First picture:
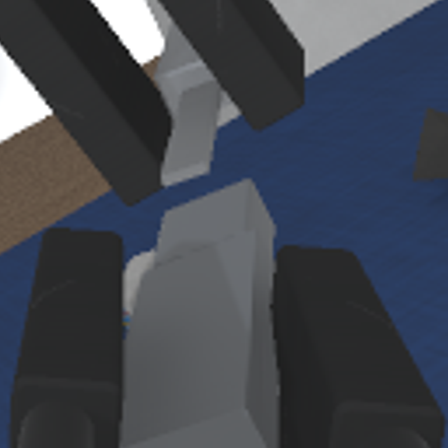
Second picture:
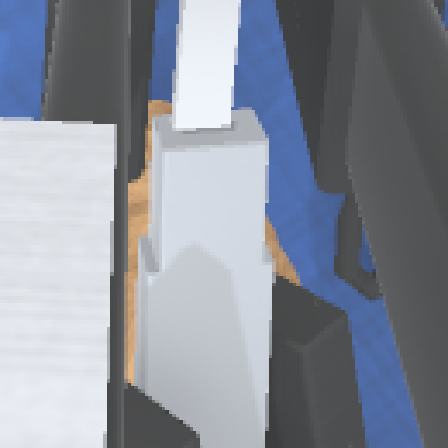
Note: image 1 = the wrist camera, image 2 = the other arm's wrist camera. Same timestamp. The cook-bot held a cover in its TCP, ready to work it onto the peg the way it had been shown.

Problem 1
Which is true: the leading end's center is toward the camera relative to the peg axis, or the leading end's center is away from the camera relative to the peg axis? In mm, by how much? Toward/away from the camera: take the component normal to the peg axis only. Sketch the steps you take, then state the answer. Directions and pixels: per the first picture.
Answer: The first picture: leading end at (219, 219), peg at (184, 174)
The second picture: leading end at (209, 127), peg at (200, 123)
Let g be the gap along the axis, d the offset away from the first picture's camera, and s the offset to the right in the first picture
s ≈ 5.2 mm
In the first picture it looks 4.5 mm out along the axis: 0.45 g + 0.89 d - 0.03 s = 4.5
In the second picture it looks 0.3 mm out along the axis: 0.85 g - 0.35 d - 0.4 s = 0.3
Solving: g = 4.1 mm, d = 3.2 mm
Answer: Away, 3.2 mm
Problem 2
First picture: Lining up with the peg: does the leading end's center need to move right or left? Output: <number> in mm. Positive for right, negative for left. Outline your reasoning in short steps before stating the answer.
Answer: Leading end at (219, 219), peg at (184, 174)
Gap along the axis ≈ 4.1 mm
Pushed straight on, it lands at (221, 204)
Its miss has a component of 41.8 px right
Scale that way ≈ 7.97 px/mm
Offset = 41.8 / 7.97 = 5.2 mm
Answer: -5.2
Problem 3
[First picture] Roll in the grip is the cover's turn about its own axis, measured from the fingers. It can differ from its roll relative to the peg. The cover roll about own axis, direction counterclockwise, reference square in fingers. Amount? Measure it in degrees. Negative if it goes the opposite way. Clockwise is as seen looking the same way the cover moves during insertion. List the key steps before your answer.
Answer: Across its leading end, its midline runs from (175, 236) to (263, 202)
Square in the fingers, that would run from (171, 213) to (267, 225)
So it's rolled about 31° counterclockwise
Answer: 31
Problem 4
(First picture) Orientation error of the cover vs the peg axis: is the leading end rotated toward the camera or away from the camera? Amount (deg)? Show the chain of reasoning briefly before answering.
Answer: Leading end at (219, 219)
30 mm back along its center line: (201, 345)
If it were straight, that would be at (198, 358)
The difference has a component of 13.3 px toward the camera
At about 8.31 px/mm, that's 13.3 / 8.31 = 1.6 mm
Its rear end leans asin(1.6 / 30) = 3° that way, so its leading end points away from the camera
Answer: Away, 3 degrees
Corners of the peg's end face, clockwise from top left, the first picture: (159, 176), (204, 162), (208, 172), (164, 187)
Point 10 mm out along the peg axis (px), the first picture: (176, 211)
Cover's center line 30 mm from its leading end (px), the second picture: (200, 367)
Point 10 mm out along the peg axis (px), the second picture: (193, 207)
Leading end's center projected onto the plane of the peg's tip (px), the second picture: (212, 94)
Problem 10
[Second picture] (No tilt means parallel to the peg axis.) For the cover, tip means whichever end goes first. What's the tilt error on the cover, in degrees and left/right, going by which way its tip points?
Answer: 2° left
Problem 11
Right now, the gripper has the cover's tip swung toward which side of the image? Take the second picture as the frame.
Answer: Left
